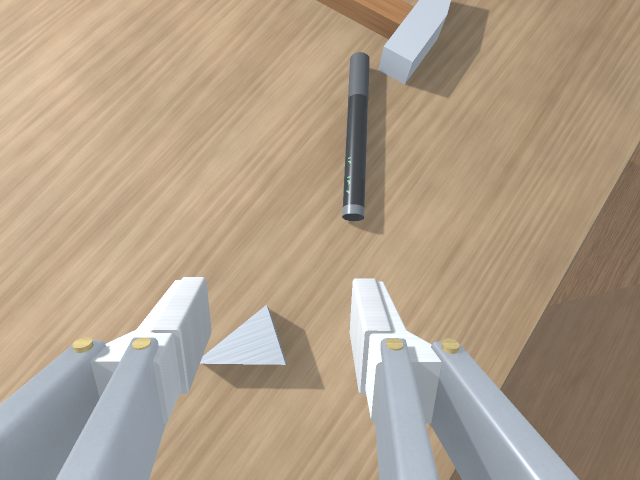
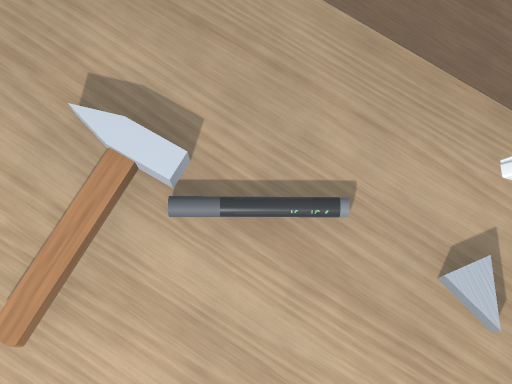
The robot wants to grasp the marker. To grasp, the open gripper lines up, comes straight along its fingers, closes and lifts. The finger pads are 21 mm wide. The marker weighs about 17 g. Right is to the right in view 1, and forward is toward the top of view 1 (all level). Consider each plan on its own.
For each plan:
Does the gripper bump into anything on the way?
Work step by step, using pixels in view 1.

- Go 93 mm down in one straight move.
Path of the gripper's tip: (280, 306) to (290, 328)
Height above the table: 131 mm to 37 mm
Nothing is in the way.
Answer: No

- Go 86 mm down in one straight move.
Path of the gripper's tip: (280, 306) to (290, 327)
Height above the table: 131 mm to 44 mm
Nothing is in the way.
Answer: No
